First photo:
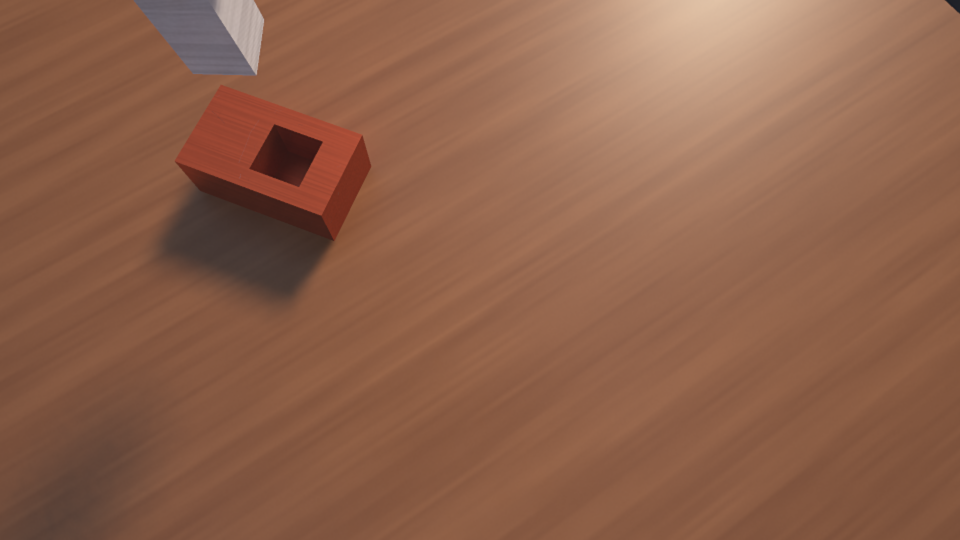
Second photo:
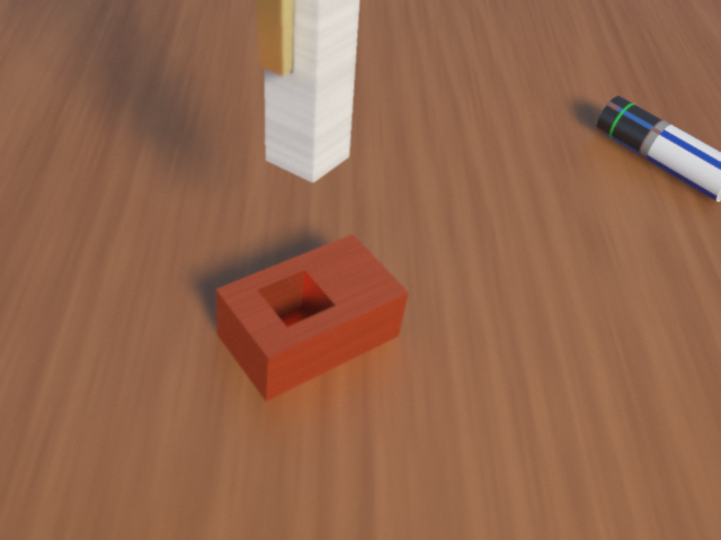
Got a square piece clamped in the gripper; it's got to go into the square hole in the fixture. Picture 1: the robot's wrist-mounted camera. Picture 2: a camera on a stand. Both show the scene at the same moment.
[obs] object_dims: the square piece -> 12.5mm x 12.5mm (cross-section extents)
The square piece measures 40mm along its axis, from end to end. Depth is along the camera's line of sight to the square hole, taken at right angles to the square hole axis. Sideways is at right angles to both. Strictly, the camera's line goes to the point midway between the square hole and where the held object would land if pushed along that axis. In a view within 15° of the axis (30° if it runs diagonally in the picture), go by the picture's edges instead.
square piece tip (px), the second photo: (307, 158)
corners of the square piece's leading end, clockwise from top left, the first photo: (202, 18), (264, 19), (256, 75), (193, 74)
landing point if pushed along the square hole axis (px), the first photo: (286, 155)
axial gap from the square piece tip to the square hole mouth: 43.7 mm
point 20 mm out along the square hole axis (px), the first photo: (264, 112)
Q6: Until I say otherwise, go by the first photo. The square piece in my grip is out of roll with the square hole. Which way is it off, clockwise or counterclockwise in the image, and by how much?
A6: Counterclockwise, by 19°.
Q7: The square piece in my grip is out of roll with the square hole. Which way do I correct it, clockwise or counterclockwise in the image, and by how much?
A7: Clockwise, by 19°.
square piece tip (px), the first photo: (229, 46)
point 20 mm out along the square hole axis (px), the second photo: (301, 239)
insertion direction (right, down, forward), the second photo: [-0.11, 0.70, 0.71]
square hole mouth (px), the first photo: (286, 155)
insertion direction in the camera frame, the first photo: [-0.02, 0.33, 0.94]
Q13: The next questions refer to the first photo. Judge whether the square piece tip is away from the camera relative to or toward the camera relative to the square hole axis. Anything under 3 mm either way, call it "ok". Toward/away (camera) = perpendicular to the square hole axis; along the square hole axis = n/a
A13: ok
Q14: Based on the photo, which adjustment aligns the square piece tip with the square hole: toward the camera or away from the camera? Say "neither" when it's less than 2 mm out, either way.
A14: neither
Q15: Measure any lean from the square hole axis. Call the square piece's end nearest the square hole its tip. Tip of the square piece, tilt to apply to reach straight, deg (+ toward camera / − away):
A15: 3°
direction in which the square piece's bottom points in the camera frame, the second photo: [-0.07, 0.75, 0.66]
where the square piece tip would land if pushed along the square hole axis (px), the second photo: (296, 297)
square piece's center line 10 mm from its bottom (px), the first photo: (208, 14)
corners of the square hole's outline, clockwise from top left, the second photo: (256, 289), (304, 269), (335, 305), (287, 327)
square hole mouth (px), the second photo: (296, 297)
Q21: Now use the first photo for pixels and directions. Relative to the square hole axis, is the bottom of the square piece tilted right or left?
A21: right
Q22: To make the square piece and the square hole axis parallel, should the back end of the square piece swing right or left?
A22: right
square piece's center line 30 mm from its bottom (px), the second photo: (311, 23)
